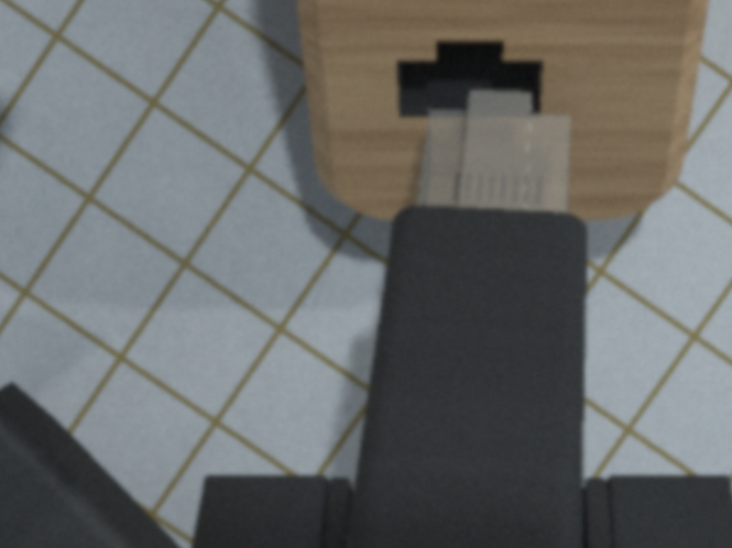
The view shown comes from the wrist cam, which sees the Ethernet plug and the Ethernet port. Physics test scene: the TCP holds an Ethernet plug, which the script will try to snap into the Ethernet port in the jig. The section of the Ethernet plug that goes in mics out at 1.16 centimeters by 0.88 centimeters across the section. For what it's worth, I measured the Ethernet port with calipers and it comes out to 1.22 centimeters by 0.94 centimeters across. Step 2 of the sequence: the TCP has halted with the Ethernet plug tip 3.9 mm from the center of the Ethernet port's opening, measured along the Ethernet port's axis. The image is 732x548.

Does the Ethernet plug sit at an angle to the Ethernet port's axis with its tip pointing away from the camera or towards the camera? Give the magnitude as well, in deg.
9.4° away
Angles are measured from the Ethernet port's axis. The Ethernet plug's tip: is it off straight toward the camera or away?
Away, by 9.4°.
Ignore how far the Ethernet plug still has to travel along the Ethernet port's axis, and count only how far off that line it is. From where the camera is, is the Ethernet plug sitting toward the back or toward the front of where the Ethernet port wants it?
back
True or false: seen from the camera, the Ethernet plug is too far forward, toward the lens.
False
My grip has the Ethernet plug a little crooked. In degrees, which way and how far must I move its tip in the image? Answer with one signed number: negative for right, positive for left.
3.6°
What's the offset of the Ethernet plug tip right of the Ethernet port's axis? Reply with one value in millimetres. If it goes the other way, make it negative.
2.5
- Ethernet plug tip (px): x=499, y=141
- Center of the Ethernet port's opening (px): x=469, y=89
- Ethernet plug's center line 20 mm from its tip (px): x=485, y=310
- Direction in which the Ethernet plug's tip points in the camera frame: [0.07, -0.68, 0.73]
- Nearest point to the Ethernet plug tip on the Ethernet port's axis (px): x=469, y=124
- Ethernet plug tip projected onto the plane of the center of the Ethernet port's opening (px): x=499, y=106
